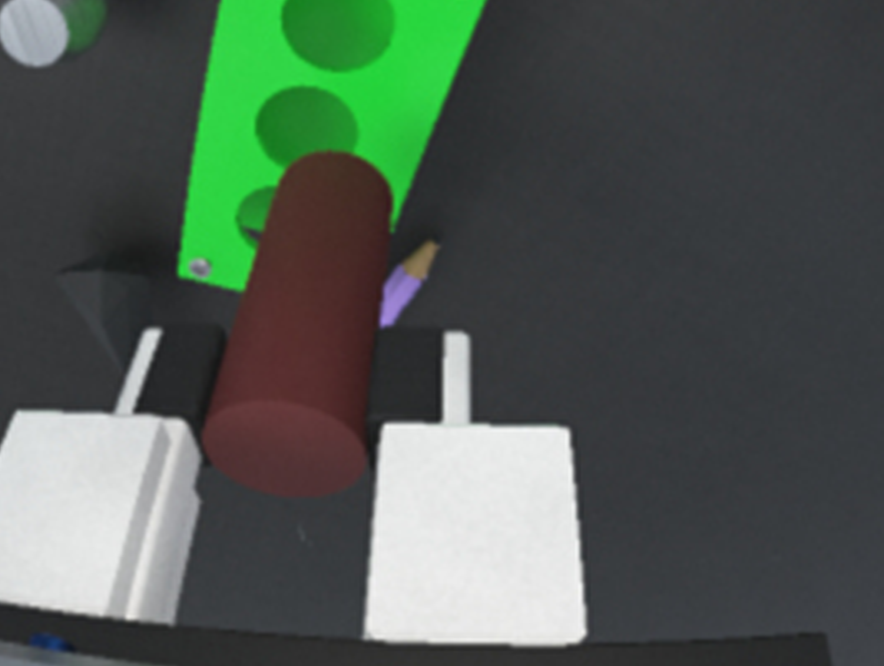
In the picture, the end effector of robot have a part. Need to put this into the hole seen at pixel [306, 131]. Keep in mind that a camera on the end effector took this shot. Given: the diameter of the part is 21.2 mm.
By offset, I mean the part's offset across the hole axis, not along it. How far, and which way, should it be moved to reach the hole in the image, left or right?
9 mm left
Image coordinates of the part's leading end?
(334, 200)
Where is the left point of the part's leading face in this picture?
(276, 185)
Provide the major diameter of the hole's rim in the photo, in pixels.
104
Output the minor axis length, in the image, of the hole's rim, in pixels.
88
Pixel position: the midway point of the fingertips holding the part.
(303, 353)
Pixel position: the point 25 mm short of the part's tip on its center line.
(314, 295)
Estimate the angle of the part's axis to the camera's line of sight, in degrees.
36
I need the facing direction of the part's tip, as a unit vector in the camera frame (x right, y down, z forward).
[0.04, -0.77, 0.63]
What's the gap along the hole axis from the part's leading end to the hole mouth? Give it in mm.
24 mm
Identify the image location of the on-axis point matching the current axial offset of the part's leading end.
(284, 199)
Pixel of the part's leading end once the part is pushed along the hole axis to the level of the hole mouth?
(350, 132)
